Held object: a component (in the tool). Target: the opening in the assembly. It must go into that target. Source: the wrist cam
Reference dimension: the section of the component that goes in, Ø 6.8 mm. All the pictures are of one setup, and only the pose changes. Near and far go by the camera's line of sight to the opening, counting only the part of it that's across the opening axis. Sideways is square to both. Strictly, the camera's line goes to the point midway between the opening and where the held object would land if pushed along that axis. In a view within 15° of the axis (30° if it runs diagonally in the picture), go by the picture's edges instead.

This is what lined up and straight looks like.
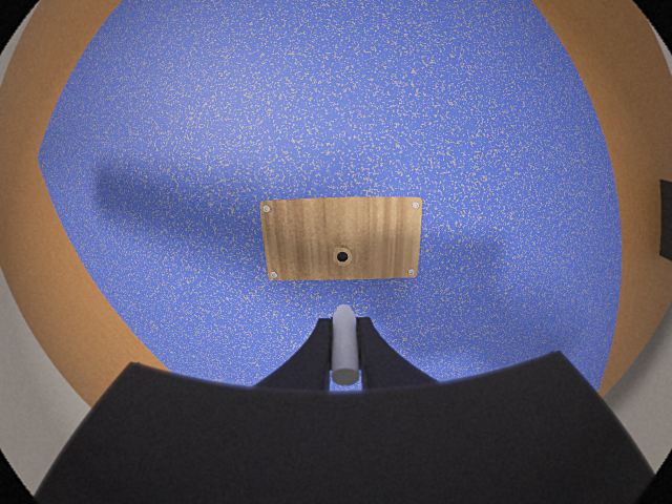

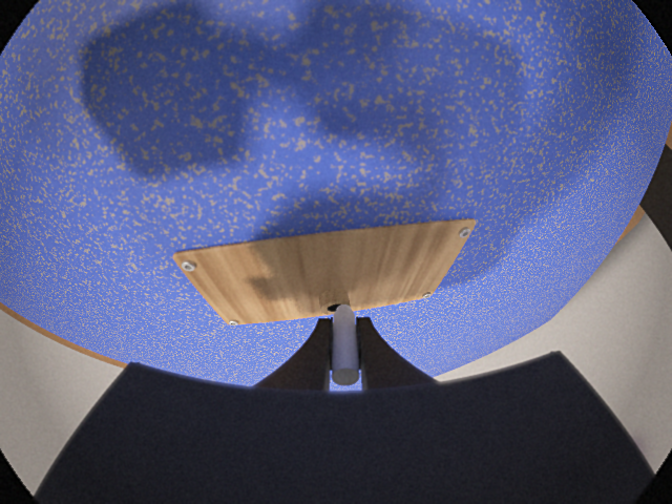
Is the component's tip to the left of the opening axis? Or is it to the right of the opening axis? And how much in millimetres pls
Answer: 3 mm right
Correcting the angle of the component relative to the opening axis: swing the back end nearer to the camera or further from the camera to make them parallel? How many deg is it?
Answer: 33° further
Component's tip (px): (343, 310)
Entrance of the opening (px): (335, 307)
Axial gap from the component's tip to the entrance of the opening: 2 mm

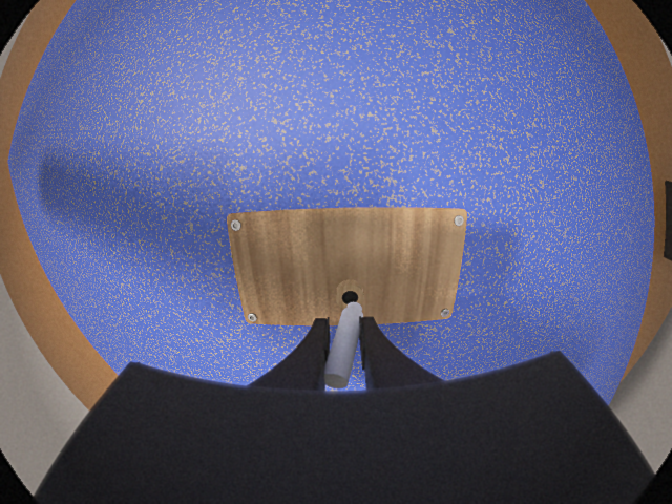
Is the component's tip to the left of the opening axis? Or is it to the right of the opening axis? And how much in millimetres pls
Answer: 2 mm right
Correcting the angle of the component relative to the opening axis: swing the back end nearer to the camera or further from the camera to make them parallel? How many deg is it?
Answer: 5° nearer
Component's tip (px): (354, 308)
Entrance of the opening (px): (350, 297)
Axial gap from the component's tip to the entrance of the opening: 9 mm

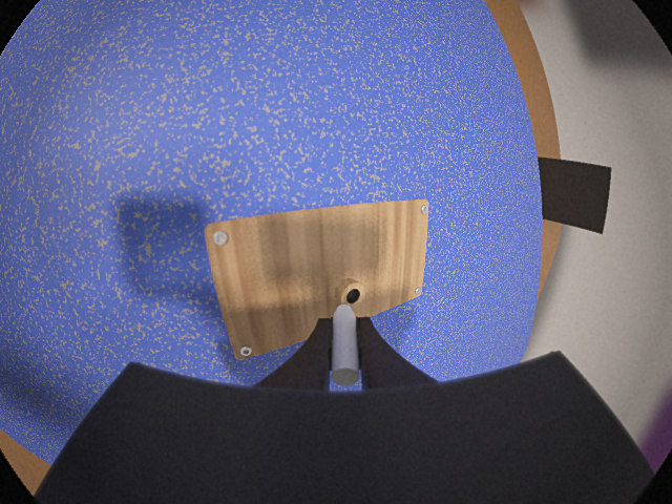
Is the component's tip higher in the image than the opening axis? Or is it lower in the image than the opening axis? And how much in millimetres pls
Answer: 8 mm lower
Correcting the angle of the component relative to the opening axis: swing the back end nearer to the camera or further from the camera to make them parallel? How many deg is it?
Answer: 21° further
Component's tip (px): (343, 310)
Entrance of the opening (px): (353, 296)
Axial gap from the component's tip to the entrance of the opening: 4 mm

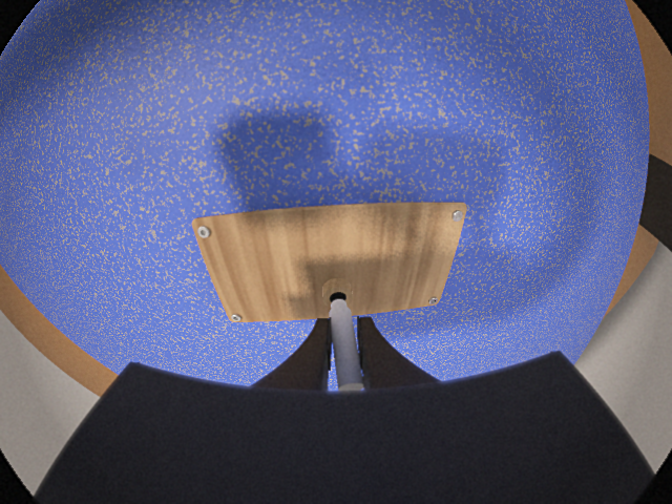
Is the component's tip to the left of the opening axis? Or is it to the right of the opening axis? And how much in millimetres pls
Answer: 0 mm
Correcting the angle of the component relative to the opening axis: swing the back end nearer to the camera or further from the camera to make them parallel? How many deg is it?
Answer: 0°
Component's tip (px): (338, 304)
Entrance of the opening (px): (338, 298)
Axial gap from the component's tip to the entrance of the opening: 4 mm

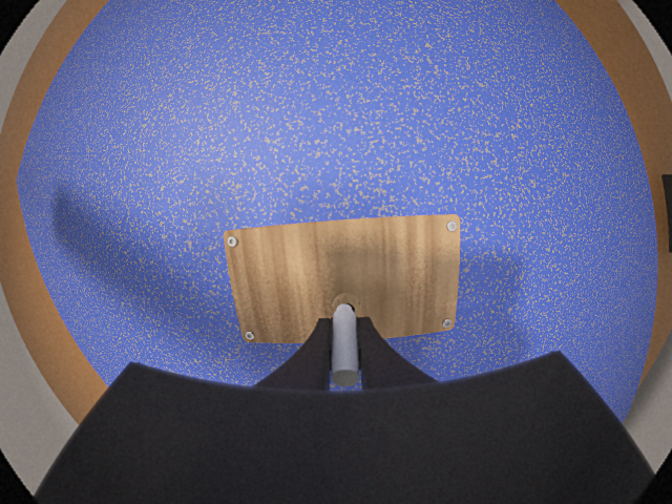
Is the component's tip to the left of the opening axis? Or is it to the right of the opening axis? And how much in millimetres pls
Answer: 1 mm left
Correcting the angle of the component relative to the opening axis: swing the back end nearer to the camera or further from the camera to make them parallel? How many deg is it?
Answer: 9° nearer
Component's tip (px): (344, 310)
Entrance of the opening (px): (346, 310)
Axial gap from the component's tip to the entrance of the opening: 4 mm

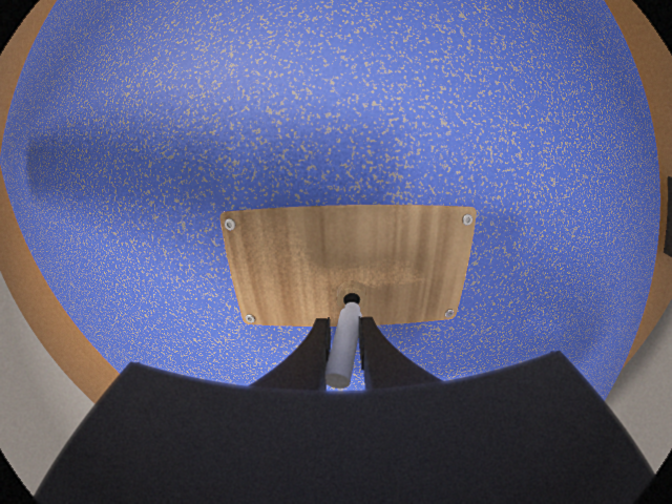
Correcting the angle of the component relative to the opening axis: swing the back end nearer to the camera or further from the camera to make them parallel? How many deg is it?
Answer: 1° nearer
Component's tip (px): (352, 308)
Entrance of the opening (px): (351, 300)
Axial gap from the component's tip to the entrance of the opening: 4 mm

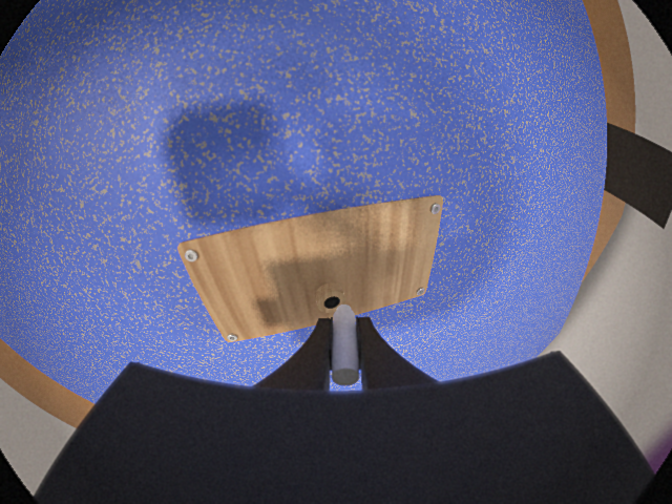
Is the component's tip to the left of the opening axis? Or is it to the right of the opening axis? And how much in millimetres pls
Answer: 4 mm right
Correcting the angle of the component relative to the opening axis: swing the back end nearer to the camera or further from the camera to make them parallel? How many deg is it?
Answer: 18° further
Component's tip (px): (343, 310)
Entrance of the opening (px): (332, 302)
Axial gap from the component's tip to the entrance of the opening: 6 mm
